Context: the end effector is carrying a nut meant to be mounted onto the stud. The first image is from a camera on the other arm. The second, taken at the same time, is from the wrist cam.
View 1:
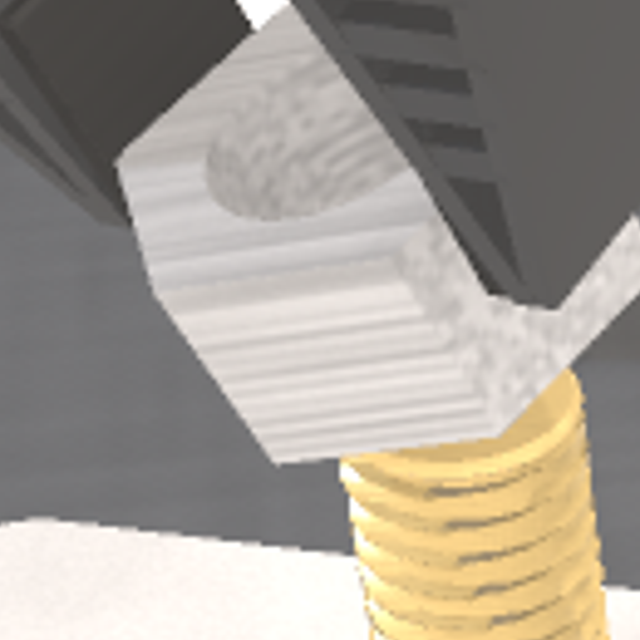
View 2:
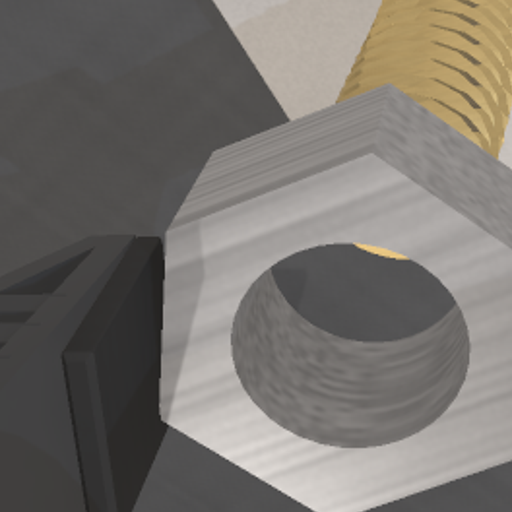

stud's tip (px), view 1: (456, 396)
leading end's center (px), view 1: (442, 302)
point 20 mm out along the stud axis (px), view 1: (422, 161)
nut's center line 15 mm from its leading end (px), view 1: (348, 145)
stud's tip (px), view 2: (391, 198)
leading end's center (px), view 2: (370, 254)
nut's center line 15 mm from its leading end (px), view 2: (353, 336)
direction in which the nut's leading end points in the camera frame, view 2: [-0.01, -0.35, 0.94]
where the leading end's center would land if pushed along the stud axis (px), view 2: (391, 198)
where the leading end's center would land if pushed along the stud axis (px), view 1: (456, 396)
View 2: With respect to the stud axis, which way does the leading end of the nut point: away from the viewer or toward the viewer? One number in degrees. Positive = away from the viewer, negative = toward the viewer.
20
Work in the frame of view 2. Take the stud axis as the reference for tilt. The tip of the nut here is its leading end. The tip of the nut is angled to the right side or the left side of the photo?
It is angled to the left side.
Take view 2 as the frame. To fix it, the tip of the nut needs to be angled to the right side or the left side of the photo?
It needs to be angled to the right side.
